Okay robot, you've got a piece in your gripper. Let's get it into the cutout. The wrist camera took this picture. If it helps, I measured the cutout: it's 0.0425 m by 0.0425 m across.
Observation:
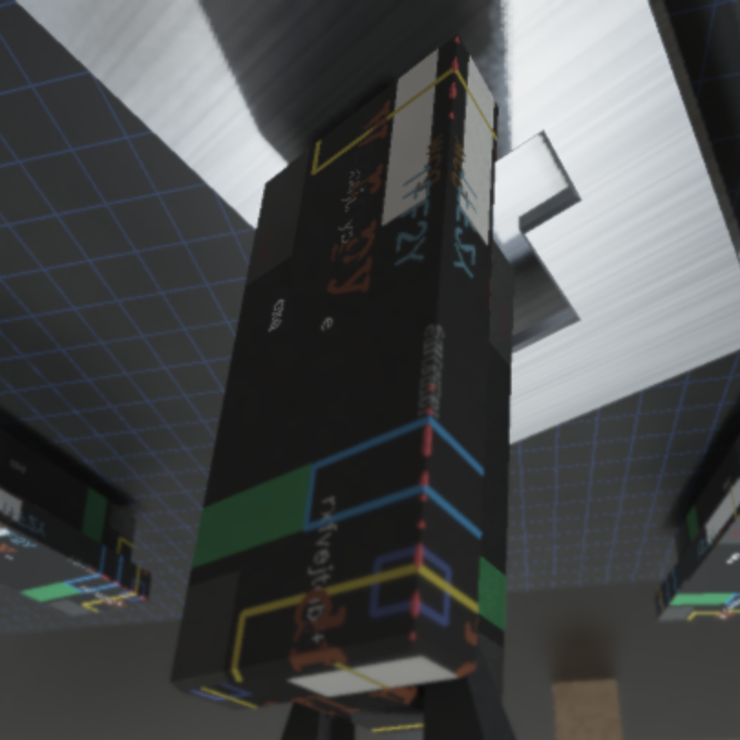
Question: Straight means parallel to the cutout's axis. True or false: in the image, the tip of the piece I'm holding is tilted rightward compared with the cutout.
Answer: True
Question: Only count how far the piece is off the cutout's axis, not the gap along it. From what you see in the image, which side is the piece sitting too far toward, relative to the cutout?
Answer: The left
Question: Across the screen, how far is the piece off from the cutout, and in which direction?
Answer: 13.2 mm to the left
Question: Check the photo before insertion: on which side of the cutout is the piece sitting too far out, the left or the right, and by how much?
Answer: The left, 13.2 mm
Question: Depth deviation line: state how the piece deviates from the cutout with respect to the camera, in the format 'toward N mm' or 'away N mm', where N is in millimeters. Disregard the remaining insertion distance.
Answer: toward 24.6 mm
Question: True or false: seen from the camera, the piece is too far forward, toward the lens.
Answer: True
